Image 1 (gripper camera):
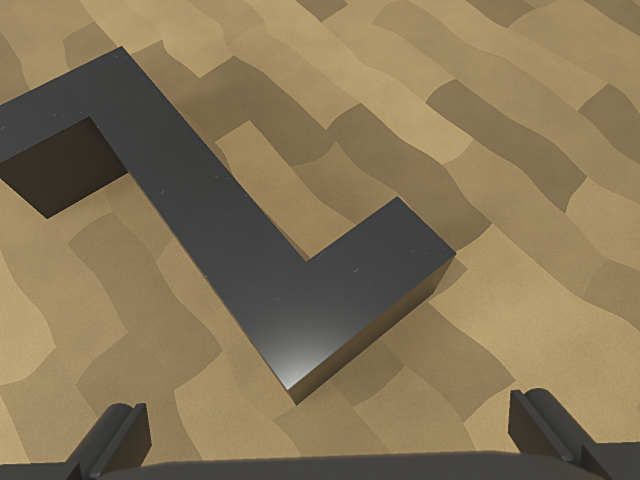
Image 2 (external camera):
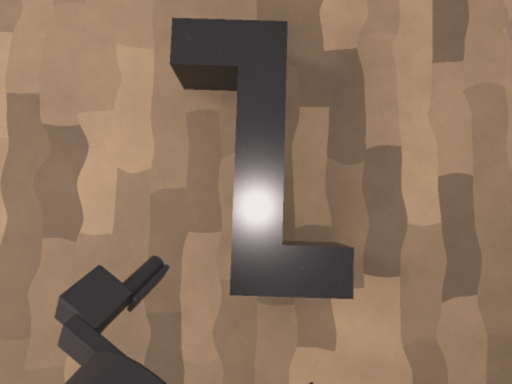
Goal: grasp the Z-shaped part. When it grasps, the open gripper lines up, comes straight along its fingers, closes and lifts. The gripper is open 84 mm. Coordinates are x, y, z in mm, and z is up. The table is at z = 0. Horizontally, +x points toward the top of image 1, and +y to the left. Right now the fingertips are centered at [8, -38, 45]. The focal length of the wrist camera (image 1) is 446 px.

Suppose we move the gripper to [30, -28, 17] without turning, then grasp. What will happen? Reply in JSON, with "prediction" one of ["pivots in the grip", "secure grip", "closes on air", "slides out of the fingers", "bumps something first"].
{"prediction": "slides out of the fingers"}
